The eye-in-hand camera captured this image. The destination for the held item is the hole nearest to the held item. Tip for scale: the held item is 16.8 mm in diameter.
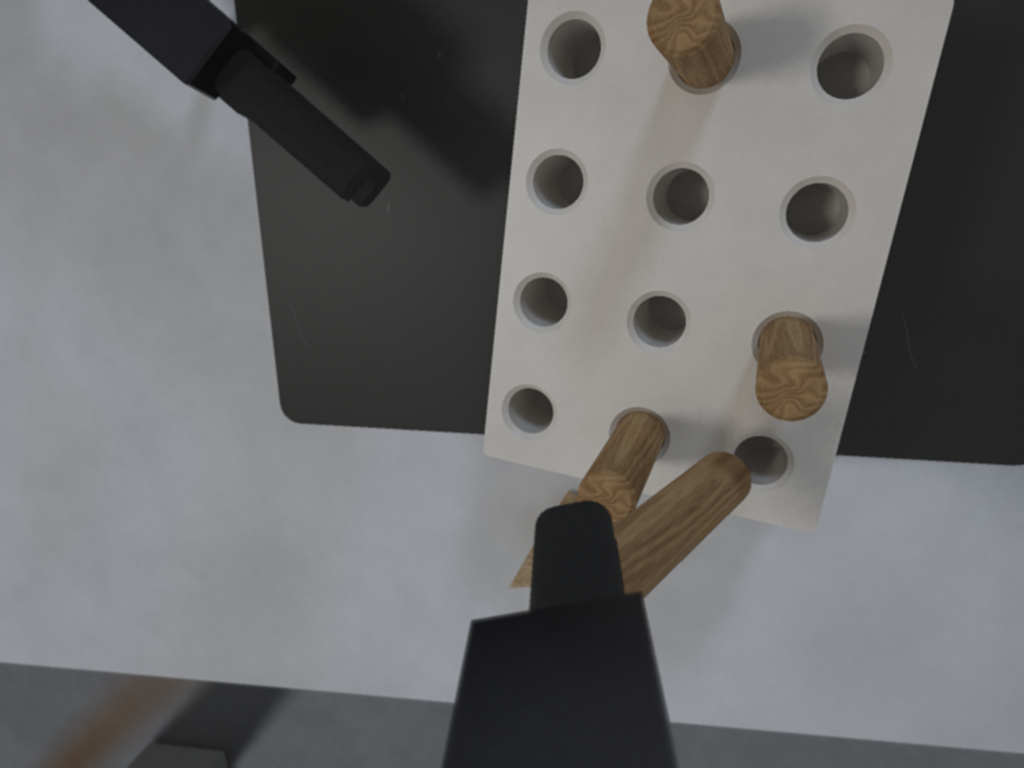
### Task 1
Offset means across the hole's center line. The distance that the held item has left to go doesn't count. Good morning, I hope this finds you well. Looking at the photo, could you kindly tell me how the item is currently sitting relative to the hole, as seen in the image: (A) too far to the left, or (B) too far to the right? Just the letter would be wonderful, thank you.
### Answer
A
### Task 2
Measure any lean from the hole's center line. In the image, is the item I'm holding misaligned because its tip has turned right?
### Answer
Yes
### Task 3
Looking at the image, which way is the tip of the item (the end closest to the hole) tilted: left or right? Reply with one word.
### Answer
right
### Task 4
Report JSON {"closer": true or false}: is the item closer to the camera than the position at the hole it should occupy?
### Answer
{"closer": true}
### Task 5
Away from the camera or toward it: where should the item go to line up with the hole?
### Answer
Away from it
